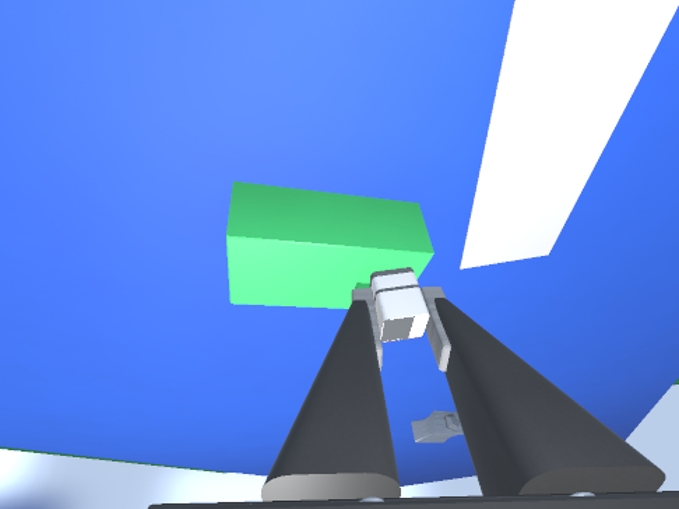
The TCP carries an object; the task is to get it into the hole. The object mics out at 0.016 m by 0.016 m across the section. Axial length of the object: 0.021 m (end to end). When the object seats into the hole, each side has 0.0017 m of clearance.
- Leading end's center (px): (390, 282)
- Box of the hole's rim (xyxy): [352, 264, 408, 293]
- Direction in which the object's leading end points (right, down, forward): [-0.15, -0.80, 0.58]
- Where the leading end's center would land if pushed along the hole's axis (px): (384, 257)
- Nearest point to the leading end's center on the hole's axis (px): (384, 304)
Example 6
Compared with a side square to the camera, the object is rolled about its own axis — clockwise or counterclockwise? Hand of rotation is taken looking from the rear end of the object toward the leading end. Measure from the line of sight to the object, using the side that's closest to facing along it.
Clockwise
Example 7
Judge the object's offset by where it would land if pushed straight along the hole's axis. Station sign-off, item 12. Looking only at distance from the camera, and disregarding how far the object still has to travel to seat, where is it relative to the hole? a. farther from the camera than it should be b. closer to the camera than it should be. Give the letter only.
b
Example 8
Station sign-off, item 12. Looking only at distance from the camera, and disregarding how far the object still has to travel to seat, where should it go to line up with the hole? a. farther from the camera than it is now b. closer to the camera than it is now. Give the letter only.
a
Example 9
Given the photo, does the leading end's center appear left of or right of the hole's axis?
Right
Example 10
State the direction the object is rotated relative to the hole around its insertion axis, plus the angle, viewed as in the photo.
counterclockwise, 13°
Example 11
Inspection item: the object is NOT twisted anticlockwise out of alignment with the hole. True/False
False
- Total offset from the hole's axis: 16 mm
